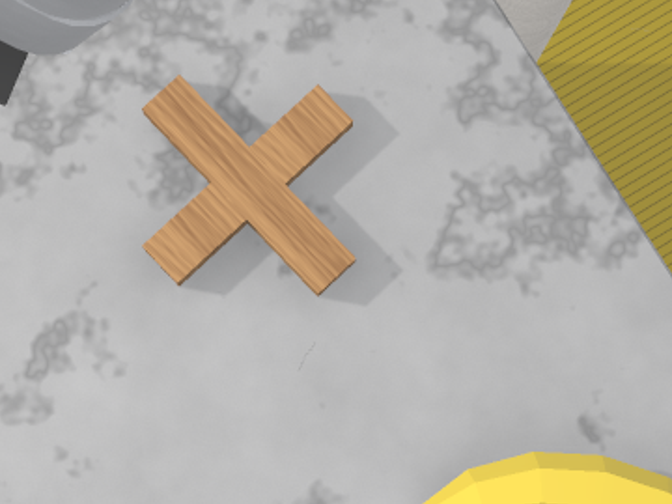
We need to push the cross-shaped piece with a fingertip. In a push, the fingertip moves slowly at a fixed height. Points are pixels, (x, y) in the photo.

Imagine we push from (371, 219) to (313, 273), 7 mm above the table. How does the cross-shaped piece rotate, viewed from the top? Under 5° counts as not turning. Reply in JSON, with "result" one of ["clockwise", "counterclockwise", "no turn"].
{"result": "clockwise"}
